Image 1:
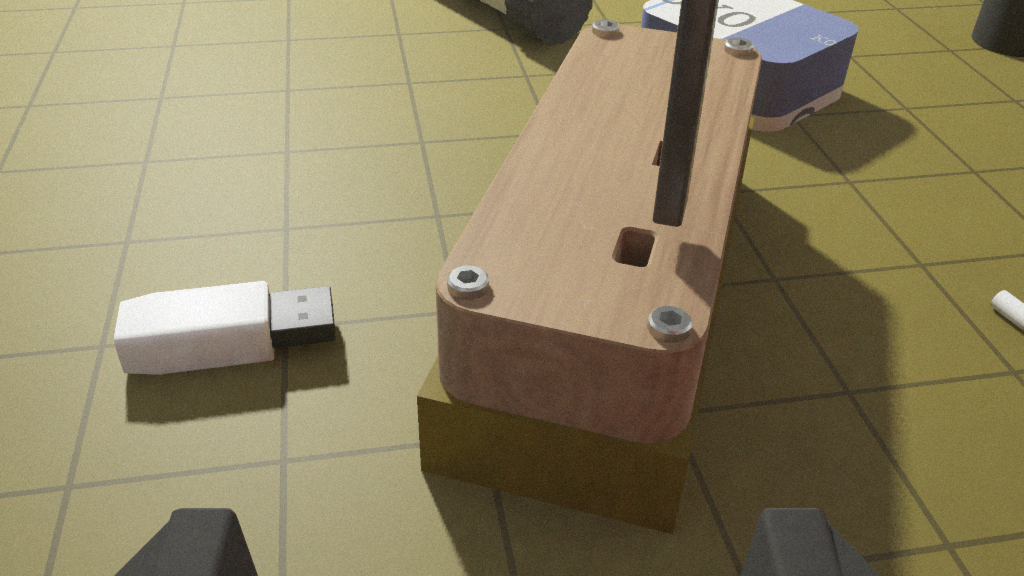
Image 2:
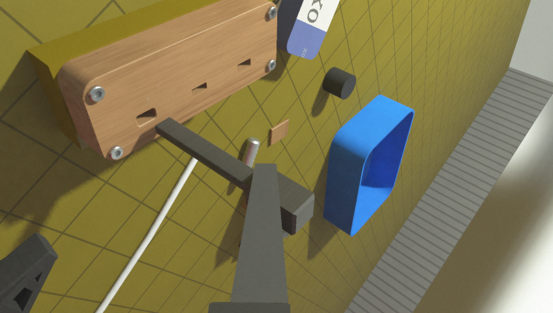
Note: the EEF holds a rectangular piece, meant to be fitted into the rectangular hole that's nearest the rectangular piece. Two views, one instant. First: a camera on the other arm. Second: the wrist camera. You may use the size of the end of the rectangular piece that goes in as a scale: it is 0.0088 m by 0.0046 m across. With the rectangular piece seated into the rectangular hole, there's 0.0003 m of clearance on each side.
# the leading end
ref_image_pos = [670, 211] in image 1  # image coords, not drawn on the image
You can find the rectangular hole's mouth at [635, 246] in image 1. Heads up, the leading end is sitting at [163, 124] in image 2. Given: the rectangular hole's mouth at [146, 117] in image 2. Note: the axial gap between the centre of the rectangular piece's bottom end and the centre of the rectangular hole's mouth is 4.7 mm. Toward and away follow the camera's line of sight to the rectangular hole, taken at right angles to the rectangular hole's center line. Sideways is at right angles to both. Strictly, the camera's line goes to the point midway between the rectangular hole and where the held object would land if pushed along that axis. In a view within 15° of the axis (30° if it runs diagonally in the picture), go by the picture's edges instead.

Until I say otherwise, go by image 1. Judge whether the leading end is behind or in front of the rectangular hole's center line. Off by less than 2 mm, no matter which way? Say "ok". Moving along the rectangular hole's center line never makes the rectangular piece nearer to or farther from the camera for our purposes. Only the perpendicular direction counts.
behind
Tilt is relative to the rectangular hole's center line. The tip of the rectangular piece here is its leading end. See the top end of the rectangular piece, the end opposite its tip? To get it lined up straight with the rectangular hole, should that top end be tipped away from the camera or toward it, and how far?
Toward the camera, 2 degrees.
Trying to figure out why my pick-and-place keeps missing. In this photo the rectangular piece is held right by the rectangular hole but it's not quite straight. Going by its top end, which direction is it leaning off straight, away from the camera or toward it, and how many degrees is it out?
Away from the camera, 2°
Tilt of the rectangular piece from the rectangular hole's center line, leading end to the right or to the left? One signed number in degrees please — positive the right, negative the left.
1
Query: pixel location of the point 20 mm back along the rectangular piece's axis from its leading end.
[686, 95]
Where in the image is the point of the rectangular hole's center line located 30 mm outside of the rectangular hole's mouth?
[658, 72]
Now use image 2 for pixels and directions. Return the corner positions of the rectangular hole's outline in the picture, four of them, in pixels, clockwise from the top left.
[136, 117], [154, 107], [156, 117], [138, 127]
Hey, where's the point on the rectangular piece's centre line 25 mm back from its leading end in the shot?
[201, 149]
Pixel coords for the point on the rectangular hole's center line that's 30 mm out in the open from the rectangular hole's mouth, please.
[191, 148]
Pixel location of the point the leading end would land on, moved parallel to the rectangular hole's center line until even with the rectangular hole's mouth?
[156, 120]
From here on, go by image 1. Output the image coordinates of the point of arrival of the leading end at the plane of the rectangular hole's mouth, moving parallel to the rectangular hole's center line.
[666, 235]
